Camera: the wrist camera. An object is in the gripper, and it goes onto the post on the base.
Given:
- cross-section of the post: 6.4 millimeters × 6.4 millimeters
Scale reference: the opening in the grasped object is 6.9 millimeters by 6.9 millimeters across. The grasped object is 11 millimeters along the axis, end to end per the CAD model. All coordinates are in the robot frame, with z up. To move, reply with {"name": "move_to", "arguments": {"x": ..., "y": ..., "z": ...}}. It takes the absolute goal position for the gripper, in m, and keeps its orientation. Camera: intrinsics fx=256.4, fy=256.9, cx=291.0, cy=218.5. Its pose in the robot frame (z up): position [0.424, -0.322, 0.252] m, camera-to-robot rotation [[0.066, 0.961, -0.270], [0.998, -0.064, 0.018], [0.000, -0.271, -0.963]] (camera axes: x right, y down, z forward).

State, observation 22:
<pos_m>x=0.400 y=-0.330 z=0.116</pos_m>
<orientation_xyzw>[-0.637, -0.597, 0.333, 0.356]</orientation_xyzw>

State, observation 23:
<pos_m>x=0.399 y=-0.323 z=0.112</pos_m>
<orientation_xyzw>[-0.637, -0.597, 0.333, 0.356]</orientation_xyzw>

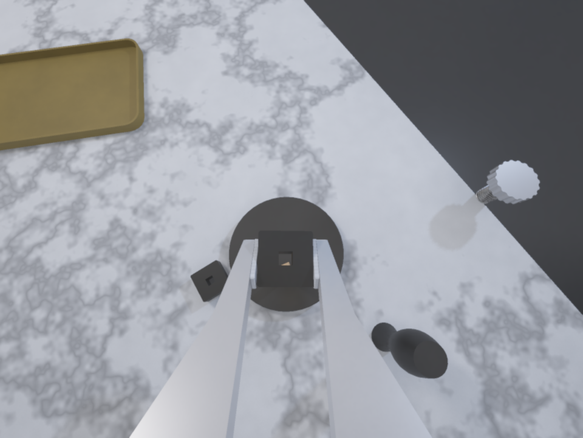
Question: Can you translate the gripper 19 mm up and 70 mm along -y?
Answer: {"name": "move_to", "arguments": {"x": 0.399, "y": -0.393, "z": 0.131}}

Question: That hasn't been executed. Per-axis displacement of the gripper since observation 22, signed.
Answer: x=-0.001 y=0.007 z=-0.004
